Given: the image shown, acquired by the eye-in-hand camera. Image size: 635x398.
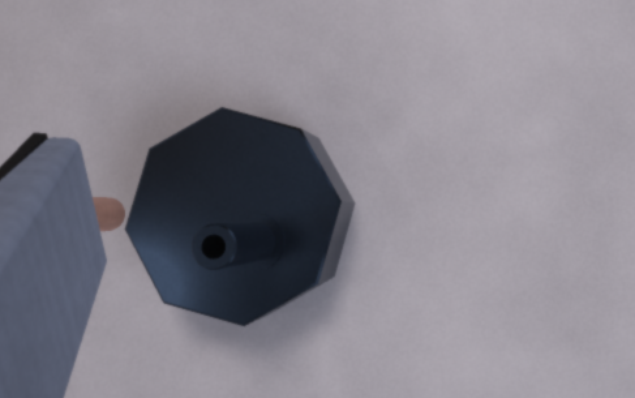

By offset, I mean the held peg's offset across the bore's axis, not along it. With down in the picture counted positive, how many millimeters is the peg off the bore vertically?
-6.0 mm
